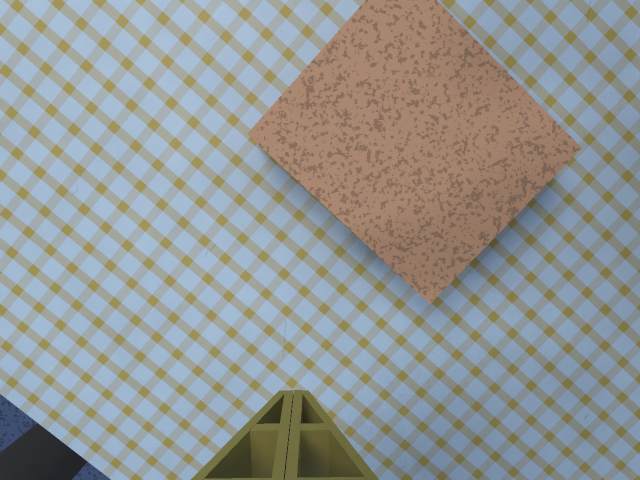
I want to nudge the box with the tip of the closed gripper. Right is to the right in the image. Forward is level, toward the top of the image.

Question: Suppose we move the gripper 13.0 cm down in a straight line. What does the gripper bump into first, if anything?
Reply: Nothing
